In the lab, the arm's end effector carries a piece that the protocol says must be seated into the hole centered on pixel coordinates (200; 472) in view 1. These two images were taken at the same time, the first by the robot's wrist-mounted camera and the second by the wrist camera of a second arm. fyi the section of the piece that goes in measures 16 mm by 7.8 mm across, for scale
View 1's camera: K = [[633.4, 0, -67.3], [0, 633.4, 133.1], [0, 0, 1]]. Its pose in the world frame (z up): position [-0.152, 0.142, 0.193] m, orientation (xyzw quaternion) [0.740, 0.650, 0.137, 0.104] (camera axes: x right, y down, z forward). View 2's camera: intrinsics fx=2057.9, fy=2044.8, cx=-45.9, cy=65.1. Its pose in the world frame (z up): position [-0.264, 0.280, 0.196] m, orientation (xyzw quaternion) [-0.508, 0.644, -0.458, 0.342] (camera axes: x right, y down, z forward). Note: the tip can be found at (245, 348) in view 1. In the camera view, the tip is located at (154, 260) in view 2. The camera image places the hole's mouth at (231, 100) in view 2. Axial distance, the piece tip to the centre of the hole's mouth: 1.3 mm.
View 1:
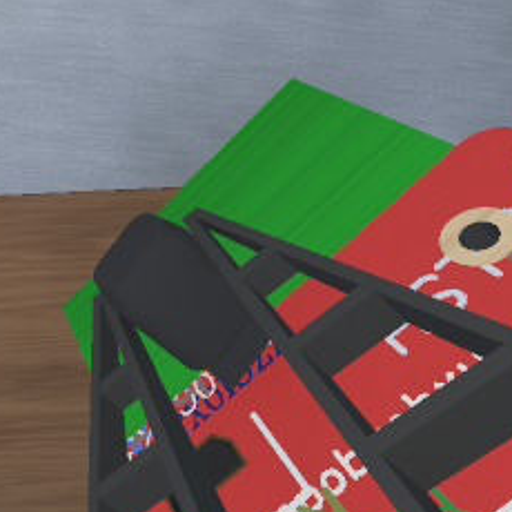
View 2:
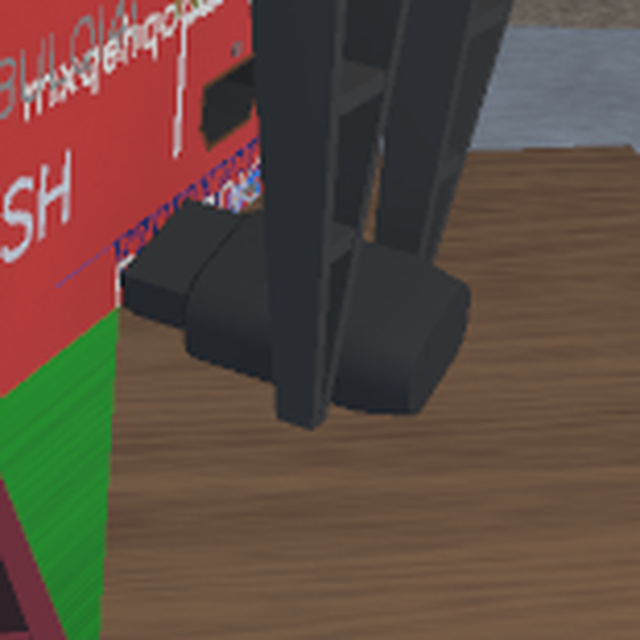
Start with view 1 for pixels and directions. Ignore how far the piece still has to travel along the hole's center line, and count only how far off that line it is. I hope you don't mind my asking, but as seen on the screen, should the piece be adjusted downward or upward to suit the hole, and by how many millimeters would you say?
Downward, 24.4 mm

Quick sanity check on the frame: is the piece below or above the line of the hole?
Above

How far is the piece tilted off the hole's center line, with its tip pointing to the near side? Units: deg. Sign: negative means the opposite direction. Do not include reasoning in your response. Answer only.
1

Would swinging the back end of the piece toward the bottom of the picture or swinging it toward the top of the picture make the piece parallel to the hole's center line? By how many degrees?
Down, 1°

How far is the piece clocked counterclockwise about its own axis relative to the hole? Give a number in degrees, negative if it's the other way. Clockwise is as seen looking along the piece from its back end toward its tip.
14

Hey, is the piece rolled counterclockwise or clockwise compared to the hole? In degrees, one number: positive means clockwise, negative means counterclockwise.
-14

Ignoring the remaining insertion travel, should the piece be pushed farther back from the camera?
No.

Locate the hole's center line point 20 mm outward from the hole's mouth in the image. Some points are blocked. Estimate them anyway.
(127, 423)

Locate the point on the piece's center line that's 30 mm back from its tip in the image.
(144, 265)

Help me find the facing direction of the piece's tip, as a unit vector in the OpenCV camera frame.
[0.75, 0.61, 0.25]

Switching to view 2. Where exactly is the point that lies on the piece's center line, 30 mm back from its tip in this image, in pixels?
(397, 336)

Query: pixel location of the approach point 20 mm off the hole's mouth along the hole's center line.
(386, 136)

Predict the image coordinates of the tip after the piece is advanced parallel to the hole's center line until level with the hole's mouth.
(144, 257)

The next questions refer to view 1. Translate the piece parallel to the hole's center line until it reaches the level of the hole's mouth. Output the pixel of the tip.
(249, 352)
